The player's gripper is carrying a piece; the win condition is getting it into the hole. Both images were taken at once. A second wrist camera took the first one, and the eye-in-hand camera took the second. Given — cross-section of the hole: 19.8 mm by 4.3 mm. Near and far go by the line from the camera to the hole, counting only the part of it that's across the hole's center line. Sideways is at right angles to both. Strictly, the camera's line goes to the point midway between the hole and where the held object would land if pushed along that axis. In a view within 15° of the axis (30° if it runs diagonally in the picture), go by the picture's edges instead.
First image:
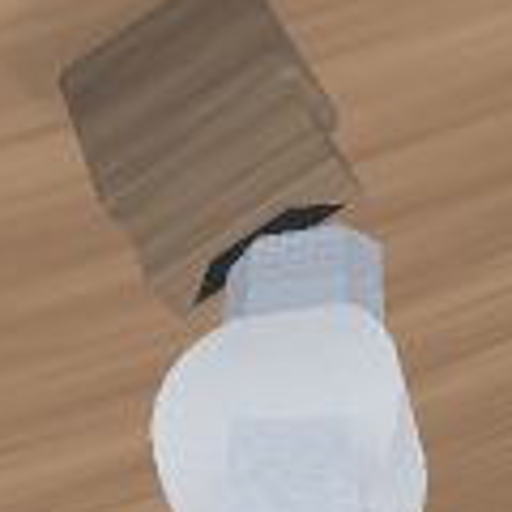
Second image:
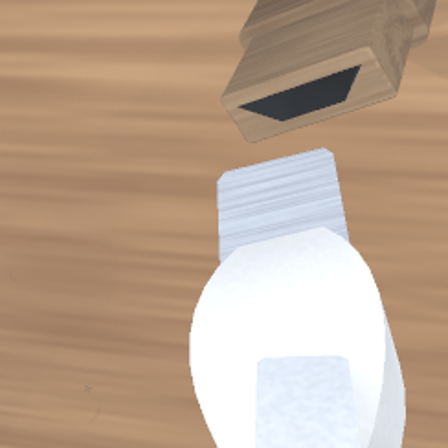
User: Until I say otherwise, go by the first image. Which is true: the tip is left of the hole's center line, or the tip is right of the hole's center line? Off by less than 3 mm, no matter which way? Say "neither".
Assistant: right

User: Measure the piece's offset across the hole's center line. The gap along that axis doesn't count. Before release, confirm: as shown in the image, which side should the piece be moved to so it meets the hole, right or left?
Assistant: Left

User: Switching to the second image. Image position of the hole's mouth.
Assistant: (305, 98)

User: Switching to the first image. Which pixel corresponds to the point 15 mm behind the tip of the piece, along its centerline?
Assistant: (296, 339)

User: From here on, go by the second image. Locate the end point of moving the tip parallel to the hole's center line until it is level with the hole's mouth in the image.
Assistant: (290, 132)

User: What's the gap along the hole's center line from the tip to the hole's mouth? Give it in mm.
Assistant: 7 mm

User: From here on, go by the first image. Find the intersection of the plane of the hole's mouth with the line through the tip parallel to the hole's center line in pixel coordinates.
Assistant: (279, 197)

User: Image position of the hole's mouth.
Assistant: (260, 245)

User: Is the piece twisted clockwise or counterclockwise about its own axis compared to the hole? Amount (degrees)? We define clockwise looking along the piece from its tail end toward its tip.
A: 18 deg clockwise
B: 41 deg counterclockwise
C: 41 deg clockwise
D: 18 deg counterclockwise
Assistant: A

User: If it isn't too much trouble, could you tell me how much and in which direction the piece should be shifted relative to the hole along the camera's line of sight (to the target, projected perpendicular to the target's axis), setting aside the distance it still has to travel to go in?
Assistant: 5 mm away from the camera

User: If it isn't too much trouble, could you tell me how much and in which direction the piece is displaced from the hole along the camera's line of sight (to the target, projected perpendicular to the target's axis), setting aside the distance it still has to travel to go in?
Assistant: 5 mm toward the camera

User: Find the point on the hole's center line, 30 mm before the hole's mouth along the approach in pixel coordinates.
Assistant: (361, 449)

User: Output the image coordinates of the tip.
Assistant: (301, 239)

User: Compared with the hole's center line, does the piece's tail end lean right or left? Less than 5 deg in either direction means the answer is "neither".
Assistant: left

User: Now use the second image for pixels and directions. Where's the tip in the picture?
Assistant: (276, 166)

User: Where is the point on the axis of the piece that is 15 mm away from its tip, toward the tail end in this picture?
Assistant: (286, 258)

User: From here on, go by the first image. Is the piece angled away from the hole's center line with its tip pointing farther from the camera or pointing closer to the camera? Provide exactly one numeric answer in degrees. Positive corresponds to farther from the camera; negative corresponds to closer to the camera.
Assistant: 10

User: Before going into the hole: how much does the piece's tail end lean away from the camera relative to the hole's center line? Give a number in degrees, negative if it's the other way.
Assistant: -10

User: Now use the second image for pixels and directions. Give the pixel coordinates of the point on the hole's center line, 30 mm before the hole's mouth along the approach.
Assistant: (236, 268)
